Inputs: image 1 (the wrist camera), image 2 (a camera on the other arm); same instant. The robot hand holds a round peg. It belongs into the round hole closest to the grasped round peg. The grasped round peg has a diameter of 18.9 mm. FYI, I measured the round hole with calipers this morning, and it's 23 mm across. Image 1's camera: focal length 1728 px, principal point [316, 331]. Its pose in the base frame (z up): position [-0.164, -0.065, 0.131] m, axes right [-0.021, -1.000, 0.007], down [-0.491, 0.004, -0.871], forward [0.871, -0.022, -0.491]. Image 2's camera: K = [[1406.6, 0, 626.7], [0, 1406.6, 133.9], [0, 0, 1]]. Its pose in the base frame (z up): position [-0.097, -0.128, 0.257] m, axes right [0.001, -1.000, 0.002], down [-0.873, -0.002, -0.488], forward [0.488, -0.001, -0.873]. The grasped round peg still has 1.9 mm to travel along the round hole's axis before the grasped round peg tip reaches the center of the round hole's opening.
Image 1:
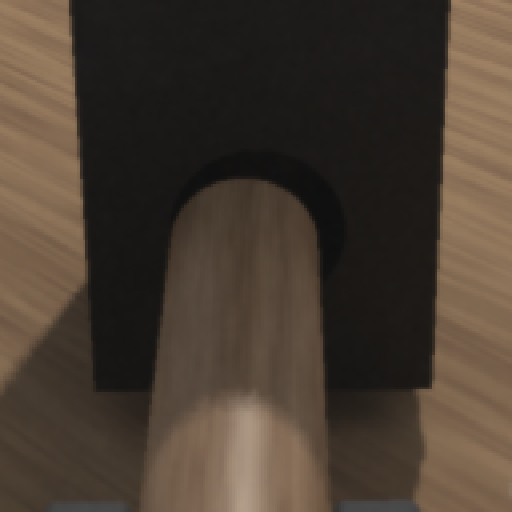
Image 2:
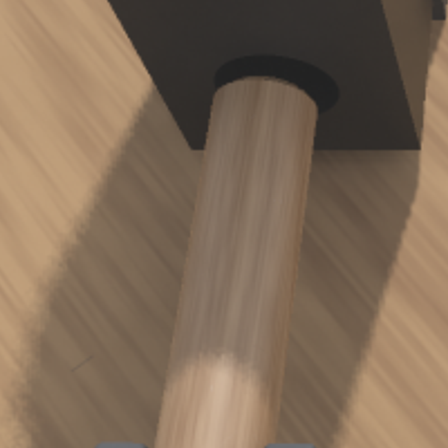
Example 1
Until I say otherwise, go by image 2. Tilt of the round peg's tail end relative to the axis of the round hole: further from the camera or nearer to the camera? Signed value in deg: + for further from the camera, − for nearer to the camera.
0
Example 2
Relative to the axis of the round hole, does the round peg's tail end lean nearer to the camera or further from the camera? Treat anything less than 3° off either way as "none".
none
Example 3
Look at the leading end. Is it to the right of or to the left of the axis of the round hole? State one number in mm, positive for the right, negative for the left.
-1.6
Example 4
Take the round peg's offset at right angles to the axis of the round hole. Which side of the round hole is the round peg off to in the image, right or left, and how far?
Left, 1.6 mm
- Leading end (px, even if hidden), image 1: [244, 238]
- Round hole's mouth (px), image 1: [257, 231]
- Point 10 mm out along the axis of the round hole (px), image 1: [257, 266]
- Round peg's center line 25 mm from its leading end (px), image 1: [241, 333]
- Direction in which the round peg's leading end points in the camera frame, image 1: [-0.02, -0.49, 0.87]
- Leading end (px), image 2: [267, 96]
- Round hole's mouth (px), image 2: [277, 87]
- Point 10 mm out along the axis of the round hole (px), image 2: [270, 134]
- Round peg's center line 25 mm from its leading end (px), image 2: [249, 217]
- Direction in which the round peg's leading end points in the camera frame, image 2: [0.00, -0.87, 0.49]
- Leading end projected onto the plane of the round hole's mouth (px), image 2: [268, 88]
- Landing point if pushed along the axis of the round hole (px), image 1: [244, 232]
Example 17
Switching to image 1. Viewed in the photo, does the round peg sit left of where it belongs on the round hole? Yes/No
Yes
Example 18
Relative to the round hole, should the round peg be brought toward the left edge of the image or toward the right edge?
It should be brought toward the right edge.
